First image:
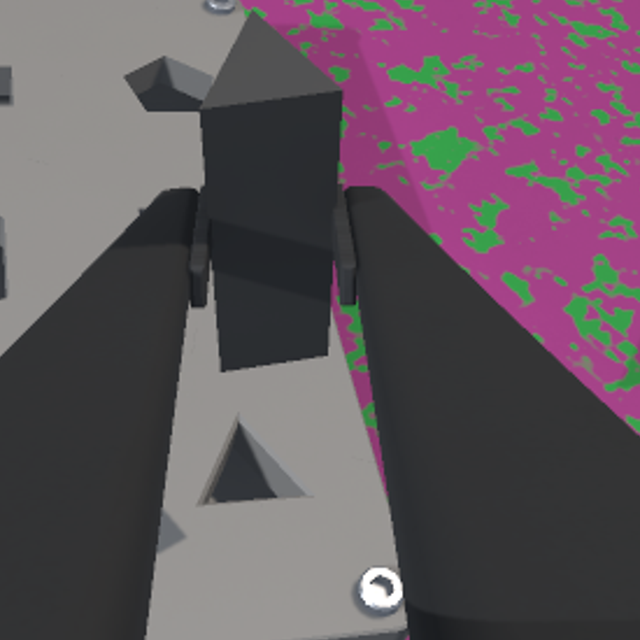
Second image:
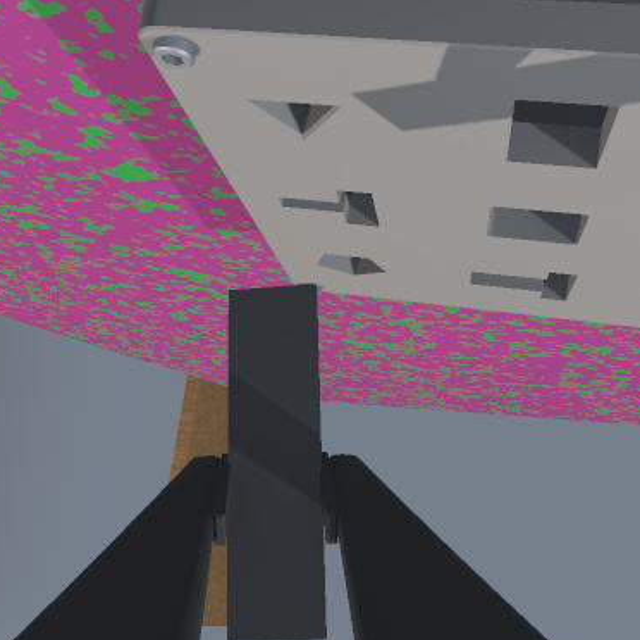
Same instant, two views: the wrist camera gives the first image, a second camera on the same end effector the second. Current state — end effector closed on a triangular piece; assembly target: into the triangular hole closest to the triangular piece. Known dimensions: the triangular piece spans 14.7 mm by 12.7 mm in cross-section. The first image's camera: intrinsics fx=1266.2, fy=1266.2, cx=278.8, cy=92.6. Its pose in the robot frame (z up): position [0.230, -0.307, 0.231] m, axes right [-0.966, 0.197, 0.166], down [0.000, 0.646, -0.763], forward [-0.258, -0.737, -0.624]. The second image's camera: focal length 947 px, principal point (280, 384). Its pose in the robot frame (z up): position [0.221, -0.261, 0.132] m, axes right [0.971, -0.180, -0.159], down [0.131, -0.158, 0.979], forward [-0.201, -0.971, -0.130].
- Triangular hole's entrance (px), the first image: (250, 470)
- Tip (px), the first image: (269, 336)
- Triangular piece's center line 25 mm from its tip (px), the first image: (267, 235)
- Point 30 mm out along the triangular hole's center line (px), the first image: (283, 345)
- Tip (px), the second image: (276, 297)
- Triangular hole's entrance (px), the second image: (293, 116)
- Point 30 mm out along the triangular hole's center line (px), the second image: (265, 283)
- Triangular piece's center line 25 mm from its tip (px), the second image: (278, 441)
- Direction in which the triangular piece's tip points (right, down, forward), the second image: [-0.01, -0.95, 0.31]
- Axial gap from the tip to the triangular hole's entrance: 32.1 mm
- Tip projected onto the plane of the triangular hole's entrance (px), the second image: (306, 116)
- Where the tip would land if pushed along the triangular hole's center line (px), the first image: (235, 471)

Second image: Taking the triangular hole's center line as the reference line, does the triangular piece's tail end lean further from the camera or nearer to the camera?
Nearer

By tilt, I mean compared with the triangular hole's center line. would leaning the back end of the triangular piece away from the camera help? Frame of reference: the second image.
yes

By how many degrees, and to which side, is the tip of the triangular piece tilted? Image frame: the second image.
9.2° to the left

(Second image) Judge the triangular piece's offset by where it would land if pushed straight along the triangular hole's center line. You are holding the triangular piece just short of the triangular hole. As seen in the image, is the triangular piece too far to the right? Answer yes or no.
Yes

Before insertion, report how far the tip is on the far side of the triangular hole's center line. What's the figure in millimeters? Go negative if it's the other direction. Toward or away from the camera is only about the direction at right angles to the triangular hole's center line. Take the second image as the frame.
-0.6

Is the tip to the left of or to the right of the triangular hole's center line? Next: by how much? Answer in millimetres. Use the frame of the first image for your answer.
2.1 mm left

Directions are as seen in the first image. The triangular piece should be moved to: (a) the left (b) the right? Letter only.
b
